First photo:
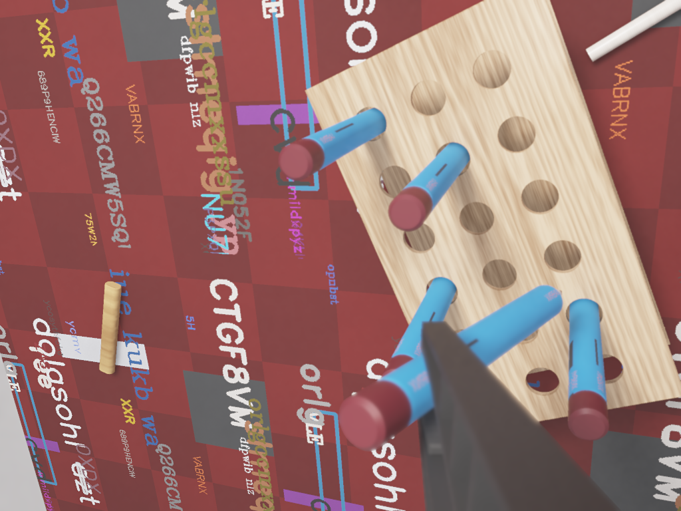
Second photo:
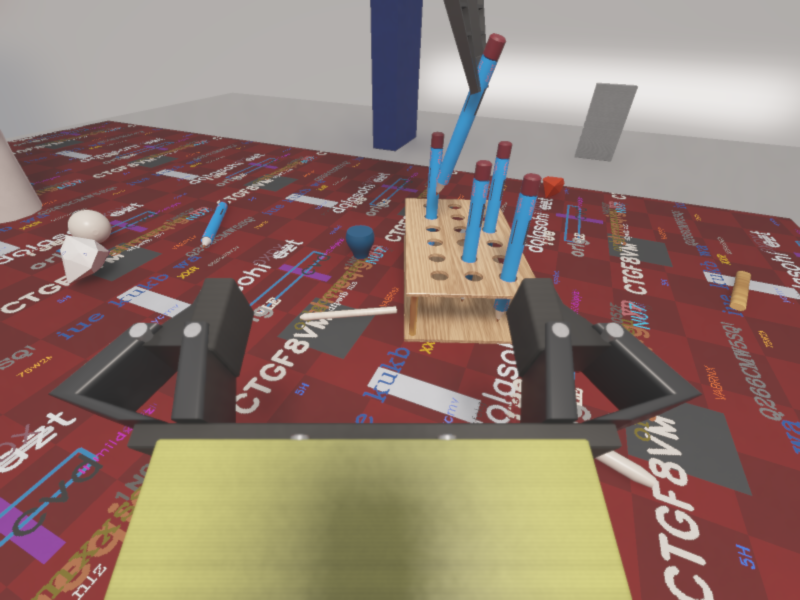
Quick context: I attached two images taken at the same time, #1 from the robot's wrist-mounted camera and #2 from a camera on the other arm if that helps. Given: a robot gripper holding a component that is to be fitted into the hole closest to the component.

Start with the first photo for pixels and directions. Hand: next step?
Swing the component's tail end 17° to the right and 9° further from the camera, pivoting on its leading end. Shift the component 1.2 mm nearer to the camera. Then guide it straight in.
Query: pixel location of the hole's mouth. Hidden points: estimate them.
[562, 256]
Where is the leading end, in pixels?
[560, 291]
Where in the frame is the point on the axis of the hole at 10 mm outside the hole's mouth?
[562, 267]
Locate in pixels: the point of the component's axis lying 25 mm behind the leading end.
[530, 311]
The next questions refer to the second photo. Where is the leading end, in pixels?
[436, 195]
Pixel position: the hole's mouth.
[432, 228]
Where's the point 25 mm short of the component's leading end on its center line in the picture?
[447, 166]
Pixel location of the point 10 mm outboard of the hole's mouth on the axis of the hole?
[433, 217]
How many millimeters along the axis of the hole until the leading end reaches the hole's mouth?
27.8 mm
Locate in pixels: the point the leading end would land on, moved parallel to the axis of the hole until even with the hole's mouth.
[433, 228]
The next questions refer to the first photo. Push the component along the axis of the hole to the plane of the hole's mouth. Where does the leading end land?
[561, 260]
